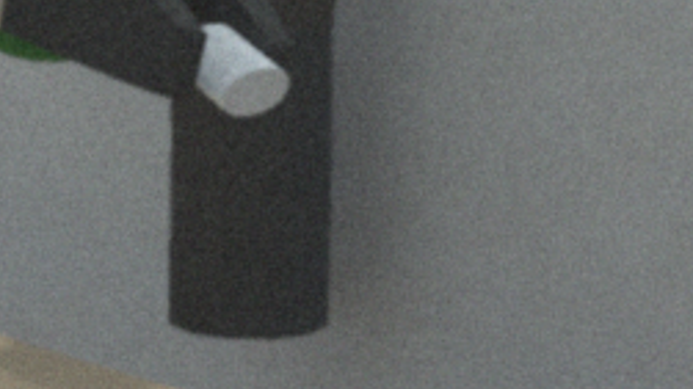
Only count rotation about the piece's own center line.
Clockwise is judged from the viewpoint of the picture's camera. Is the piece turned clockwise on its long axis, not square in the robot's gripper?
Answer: no

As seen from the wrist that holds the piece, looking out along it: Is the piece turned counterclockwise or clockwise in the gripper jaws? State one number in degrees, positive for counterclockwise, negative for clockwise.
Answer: -30

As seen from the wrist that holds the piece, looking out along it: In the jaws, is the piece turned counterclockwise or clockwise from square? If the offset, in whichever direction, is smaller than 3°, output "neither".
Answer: clockwise
